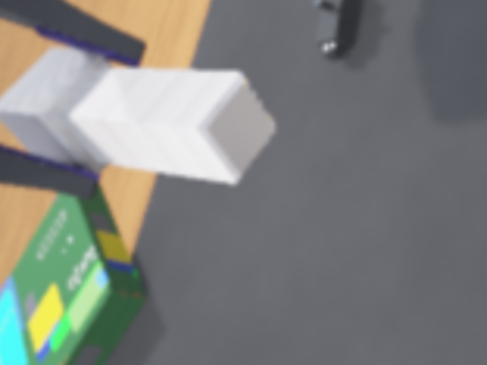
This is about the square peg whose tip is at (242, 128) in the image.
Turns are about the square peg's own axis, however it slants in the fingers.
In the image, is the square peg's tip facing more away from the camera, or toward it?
toward

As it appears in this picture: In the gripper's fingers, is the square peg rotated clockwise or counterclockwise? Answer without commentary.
clockwise

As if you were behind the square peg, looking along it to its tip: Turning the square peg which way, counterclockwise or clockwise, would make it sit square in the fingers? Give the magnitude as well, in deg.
clockwise, 28°

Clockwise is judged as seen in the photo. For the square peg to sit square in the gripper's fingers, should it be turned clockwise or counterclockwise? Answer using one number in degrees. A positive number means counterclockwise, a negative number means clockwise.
+28

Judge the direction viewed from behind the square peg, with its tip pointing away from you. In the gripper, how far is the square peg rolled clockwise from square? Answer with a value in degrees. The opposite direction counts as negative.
-28
